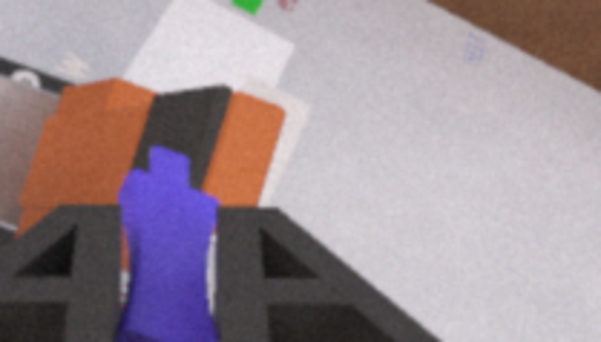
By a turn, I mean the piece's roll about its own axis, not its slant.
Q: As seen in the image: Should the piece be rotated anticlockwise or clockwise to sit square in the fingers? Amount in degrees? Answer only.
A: Anticlockwise, 22°
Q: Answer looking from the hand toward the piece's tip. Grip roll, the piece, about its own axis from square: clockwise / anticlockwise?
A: Clockwise
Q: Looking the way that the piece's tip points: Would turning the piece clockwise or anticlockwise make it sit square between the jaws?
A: Anticlockwise
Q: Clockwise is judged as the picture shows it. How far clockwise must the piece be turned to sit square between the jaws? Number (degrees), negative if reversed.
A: -22
